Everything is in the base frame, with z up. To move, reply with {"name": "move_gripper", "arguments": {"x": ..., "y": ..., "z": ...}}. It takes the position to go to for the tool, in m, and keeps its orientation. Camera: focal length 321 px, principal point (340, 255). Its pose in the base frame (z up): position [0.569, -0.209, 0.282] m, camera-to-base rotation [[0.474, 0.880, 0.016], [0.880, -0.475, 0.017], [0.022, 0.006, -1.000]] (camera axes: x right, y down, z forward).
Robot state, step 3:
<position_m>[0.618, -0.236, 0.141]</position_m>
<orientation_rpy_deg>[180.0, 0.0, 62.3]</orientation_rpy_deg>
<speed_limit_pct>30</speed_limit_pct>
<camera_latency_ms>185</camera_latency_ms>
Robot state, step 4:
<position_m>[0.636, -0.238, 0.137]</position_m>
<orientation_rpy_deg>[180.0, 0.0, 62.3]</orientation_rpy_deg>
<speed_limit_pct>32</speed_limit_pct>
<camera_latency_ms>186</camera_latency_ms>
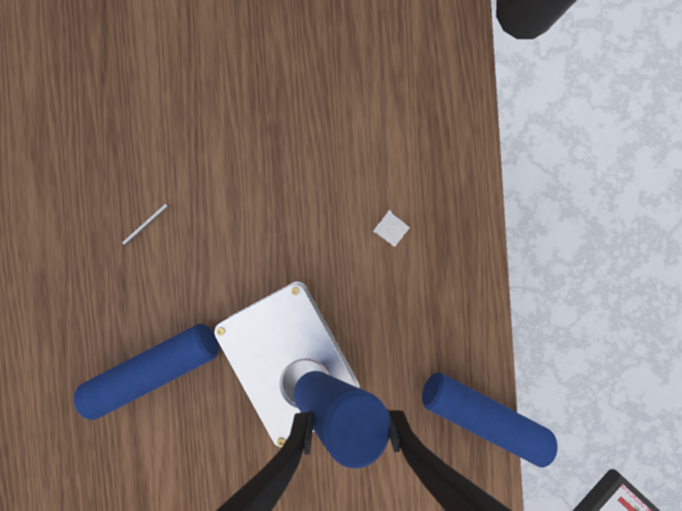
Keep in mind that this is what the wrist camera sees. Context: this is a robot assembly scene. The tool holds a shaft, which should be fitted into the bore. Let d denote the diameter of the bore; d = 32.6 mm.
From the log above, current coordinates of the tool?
[0.636, -0.238, 0.137]
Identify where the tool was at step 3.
[0.618, -0.236, 0.141]
